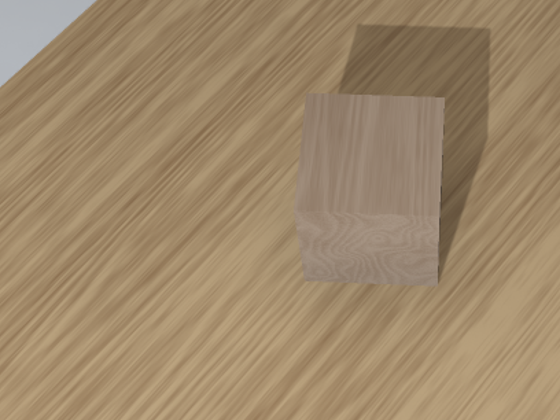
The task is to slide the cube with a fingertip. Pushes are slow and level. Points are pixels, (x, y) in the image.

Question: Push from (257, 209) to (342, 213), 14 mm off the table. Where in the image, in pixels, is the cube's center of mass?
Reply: (373, 191)

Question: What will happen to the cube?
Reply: It slides along with almost no turn.
